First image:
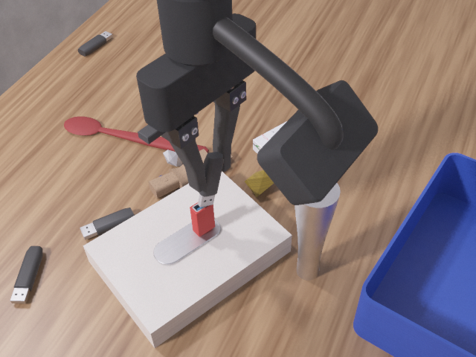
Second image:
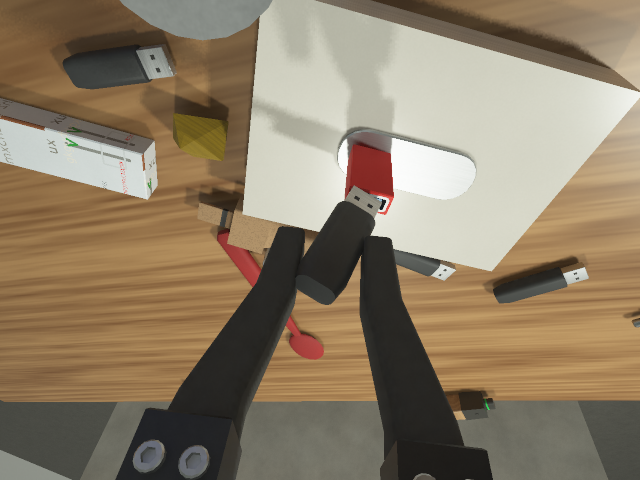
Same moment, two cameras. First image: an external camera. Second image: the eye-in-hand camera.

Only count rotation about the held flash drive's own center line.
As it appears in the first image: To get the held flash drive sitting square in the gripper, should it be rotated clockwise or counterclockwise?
counterclockwise
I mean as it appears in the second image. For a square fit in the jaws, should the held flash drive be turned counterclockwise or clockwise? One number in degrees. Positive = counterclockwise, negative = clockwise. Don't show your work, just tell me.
19
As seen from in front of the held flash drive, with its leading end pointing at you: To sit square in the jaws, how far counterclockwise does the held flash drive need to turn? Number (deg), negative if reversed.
-19
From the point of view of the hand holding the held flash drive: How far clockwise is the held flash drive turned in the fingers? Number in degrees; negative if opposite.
19
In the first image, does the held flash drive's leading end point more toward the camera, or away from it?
away
